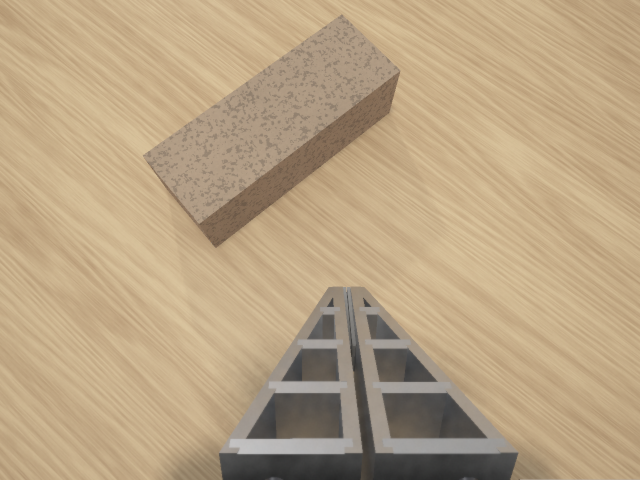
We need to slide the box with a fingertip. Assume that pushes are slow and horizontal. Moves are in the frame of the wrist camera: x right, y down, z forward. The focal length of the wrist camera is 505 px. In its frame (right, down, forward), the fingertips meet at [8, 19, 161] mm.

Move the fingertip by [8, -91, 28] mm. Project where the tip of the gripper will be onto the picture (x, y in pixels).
[362, 46]

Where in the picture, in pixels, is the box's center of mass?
[278, 132]

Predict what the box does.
It slides, and turns counterclockwise by about 20° (seen from above).

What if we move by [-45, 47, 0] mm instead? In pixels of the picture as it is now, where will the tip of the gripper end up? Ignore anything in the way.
[206, 445]

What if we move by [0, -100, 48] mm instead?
[340, 43]

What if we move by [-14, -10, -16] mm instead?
[300, 269]

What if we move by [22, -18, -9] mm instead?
[420, 241]

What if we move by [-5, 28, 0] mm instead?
[330, 385]

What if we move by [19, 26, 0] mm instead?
[407, 380]
